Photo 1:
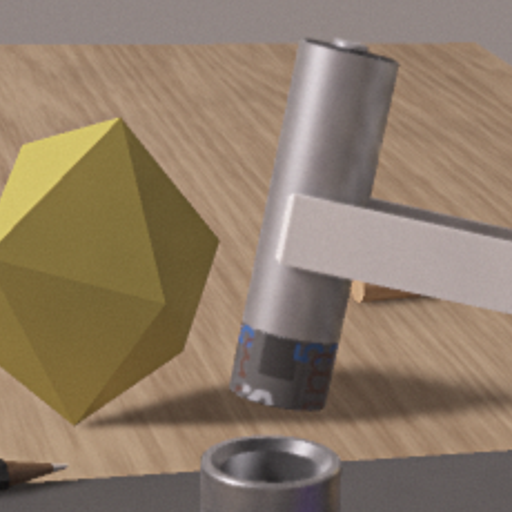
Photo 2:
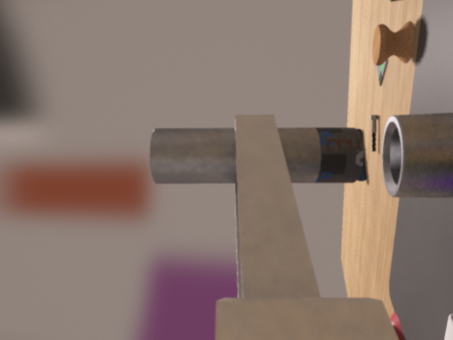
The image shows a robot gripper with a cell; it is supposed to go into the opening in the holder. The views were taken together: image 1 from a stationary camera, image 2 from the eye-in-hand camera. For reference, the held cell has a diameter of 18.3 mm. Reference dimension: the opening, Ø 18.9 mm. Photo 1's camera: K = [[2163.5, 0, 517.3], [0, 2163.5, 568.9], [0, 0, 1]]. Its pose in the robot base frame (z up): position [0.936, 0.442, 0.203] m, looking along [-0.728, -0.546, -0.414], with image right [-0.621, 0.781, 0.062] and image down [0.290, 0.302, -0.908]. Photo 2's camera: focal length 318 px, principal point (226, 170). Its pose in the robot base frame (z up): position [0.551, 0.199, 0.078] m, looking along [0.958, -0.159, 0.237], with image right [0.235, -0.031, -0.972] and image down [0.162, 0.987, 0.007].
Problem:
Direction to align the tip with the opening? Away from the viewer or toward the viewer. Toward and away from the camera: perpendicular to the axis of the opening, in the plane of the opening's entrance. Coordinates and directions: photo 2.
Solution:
Away

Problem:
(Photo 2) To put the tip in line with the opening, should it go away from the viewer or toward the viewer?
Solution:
Away

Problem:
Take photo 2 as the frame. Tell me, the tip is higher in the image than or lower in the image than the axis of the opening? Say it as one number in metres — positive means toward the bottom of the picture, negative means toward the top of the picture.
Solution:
-0.0006

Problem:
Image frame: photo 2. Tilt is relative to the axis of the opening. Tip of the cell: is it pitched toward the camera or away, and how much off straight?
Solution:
Away, 13°

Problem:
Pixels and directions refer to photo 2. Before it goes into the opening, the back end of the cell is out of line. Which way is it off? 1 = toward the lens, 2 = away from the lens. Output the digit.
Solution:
1

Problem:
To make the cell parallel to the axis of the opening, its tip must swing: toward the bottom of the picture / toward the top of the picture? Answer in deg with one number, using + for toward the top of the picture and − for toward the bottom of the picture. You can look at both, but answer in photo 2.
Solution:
1

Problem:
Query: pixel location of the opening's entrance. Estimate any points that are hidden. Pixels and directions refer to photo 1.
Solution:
(271, 459)

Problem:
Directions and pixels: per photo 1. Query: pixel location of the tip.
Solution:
(276, 398)

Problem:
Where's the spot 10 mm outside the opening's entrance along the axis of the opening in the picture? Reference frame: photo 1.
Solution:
(271, 409)

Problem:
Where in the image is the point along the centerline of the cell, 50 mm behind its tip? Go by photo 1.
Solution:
(332, 132)

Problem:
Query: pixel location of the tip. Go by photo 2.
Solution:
(352, 155)

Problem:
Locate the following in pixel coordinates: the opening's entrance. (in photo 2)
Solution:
(391, 156)

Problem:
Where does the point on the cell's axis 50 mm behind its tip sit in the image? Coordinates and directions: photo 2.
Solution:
(201, 155)

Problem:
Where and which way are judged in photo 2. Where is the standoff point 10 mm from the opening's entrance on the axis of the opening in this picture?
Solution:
(358, 156)

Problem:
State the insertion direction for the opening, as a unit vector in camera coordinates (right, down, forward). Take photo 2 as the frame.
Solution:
[0.97, -0.01, -0.24]

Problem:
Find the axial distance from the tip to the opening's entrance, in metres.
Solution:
0.0119 m

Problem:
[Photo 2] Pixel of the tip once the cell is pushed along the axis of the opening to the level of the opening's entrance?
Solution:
(392, 154)

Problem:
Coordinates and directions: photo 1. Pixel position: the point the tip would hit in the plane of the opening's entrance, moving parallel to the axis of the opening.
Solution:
(275, 457)
